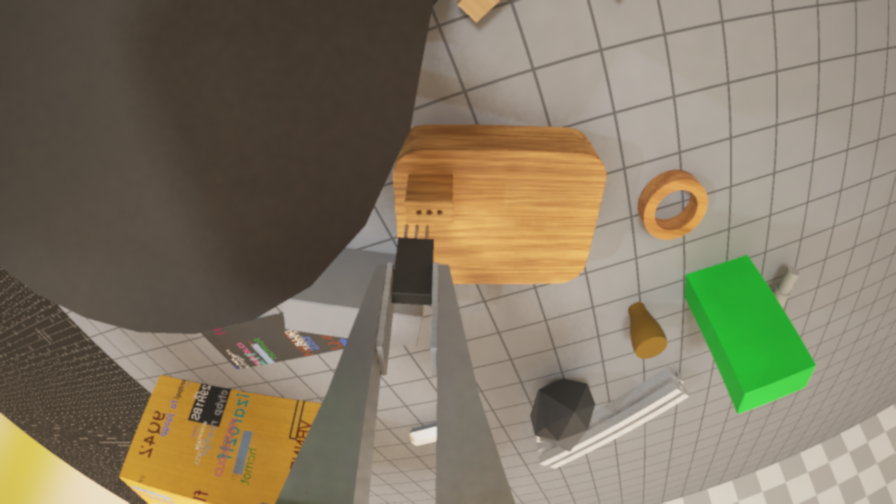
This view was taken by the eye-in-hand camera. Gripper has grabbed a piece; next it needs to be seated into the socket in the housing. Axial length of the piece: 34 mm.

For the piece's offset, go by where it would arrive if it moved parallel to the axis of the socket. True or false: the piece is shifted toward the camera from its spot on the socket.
False

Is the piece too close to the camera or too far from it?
Too far

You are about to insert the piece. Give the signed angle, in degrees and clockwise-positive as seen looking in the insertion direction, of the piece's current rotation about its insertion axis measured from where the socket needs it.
+4°

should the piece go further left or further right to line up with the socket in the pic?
further right

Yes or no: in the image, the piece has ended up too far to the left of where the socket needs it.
Yes

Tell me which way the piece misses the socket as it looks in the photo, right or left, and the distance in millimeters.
Left, 4 millimeters

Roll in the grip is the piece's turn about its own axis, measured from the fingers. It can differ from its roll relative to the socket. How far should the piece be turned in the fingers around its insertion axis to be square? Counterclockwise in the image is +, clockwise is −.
4°
